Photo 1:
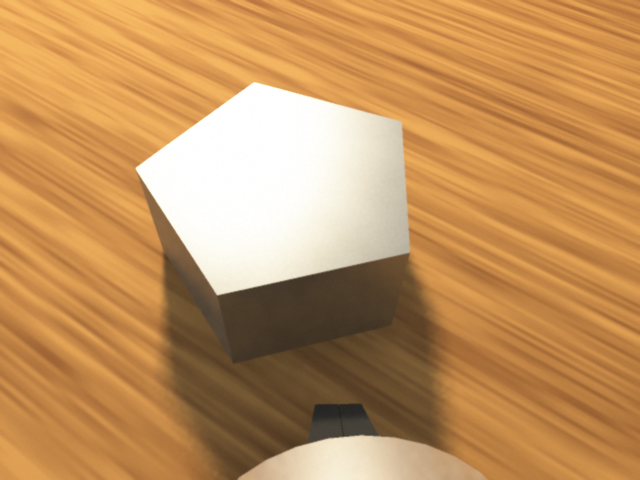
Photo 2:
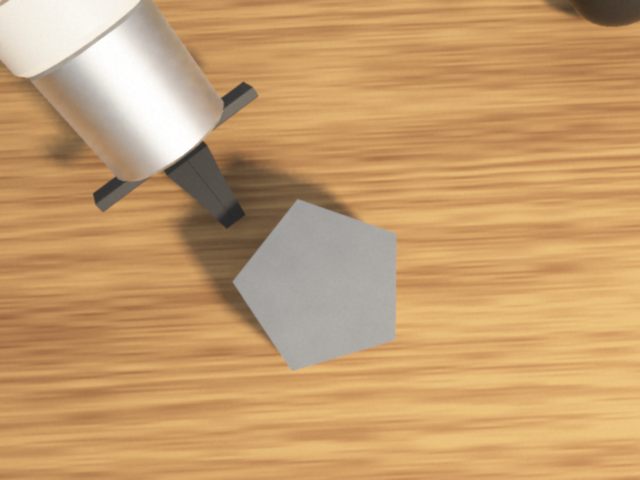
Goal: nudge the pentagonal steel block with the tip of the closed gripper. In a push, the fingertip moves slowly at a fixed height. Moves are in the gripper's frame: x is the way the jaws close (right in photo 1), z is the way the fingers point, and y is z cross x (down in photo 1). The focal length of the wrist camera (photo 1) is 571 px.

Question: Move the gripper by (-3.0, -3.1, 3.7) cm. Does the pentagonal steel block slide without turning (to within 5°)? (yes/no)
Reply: no

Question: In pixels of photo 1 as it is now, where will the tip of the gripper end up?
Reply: (240, 276)

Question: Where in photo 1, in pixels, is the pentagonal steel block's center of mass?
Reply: (286, 218)
